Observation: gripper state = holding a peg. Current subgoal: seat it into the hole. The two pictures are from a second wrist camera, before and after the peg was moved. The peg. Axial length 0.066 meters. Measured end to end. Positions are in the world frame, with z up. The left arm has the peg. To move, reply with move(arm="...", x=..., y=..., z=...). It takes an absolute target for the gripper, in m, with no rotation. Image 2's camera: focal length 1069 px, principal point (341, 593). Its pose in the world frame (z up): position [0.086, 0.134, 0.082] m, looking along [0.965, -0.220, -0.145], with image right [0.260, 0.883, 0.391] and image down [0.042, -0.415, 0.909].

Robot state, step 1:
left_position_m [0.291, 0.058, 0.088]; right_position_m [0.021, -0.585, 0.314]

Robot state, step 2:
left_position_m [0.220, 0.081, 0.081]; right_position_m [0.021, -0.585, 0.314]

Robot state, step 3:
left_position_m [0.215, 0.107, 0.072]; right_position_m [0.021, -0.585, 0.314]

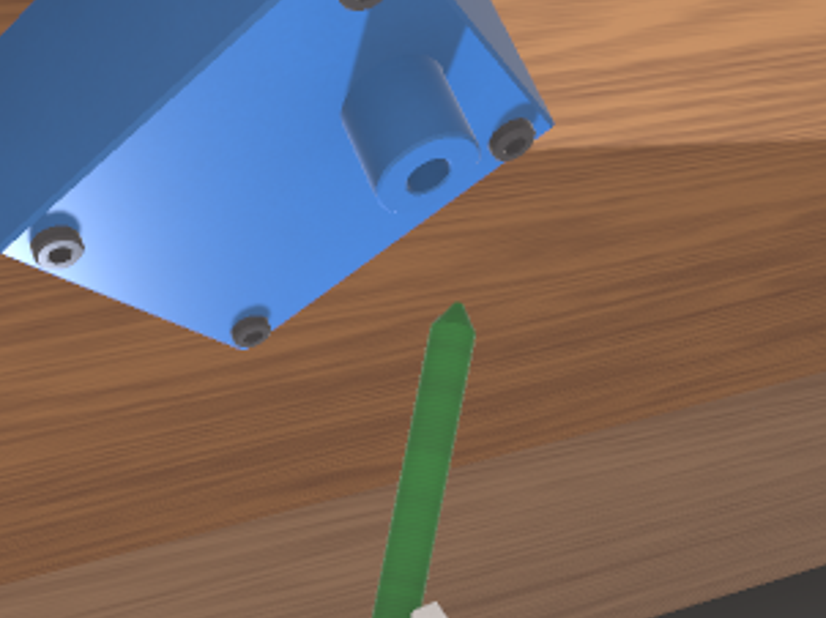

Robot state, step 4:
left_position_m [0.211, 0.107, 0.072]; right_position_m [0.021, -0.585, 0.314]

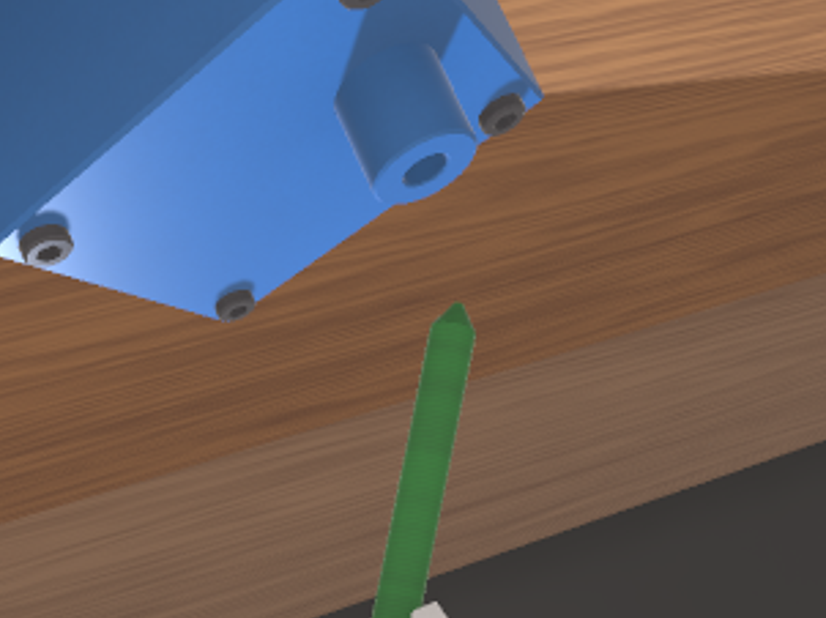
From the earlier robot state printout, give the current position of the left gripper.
[0.211, 0.107, 0.072]
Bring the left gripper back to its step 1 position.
move(arm="left", x=0.291, y=0.058, z=0.088)
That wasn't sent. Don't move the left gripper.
move(arm="left", x=0.211, y=0.107, z=0.072)
